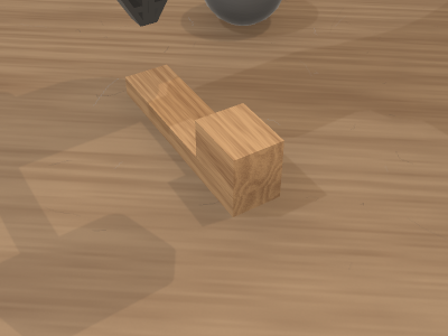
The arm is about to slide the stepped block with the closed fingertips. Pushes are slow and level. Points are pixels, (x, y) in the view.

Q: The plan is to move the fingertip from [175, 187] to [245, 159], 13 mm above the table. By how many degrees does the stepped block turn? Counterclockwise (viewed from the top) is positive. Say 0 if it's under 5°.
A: 30
